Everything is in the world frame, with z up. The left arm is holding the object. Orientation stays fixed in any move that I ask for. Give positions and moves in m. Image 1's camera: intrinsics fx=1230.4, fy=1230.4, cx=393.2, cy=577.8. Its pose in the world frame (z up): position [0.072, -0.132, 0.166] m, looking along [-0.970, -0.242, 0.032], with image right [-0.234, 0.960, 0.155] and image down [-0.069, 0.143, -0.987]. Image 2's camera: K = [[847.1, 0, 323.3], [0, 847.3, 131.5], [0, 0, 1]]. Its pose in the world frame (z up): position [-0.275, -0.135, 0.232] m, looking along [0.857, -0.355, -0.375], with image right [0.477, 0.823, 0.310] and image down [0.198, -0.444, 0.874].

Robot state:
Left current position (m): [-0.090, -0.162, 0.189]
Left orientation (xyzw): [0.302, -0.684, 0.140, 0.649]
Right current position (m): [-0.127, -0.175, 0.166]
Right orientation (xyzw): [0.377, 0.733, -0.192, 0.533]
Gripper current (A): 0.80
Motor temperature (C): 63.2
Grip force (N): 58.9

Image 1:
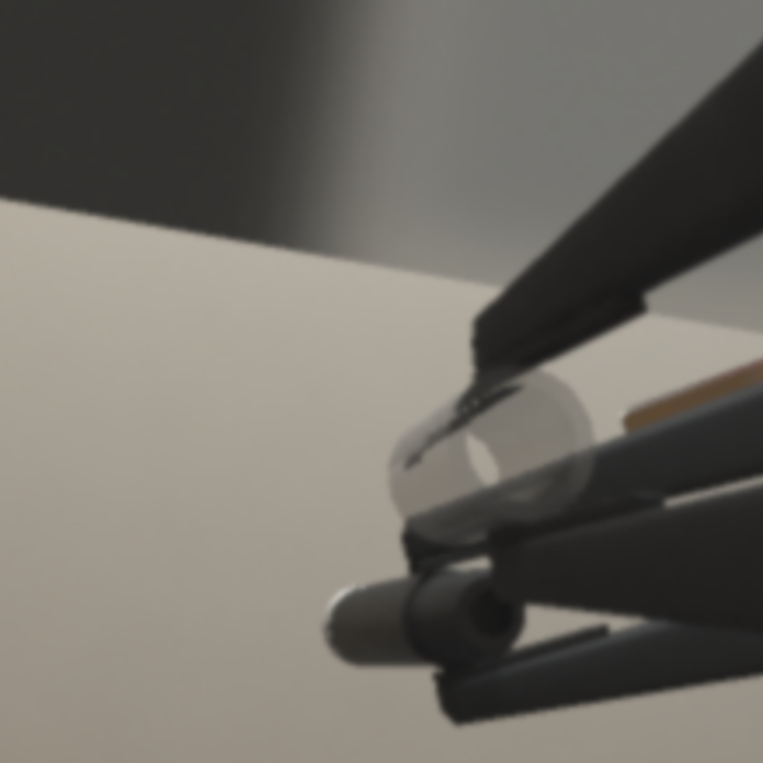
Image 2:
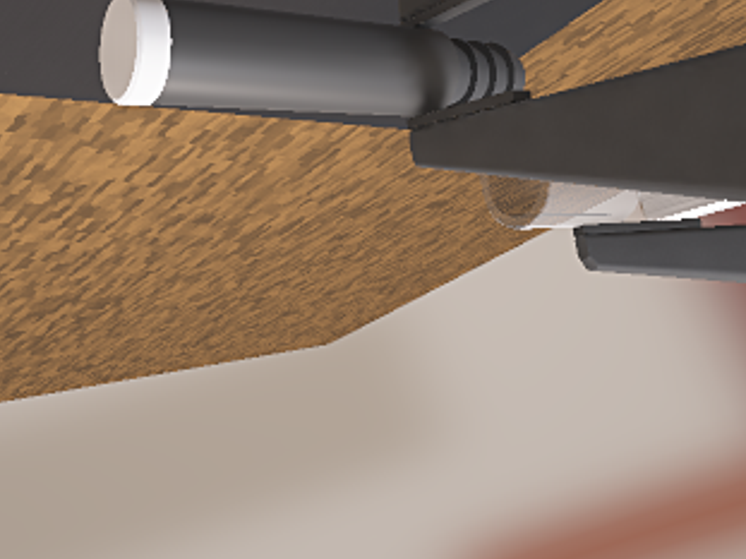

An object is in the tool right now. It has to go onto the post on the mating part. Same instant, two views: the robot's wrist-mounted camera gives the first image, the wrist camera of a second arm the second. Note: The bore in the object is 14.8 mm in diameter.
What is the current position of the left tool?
[-0.090, -0.162, 0.189]
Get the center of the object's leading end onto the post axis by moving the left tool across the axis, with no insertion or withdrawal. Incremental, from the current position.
[-0.004, 0.009, -0.018]
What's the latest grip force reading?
58.9 N
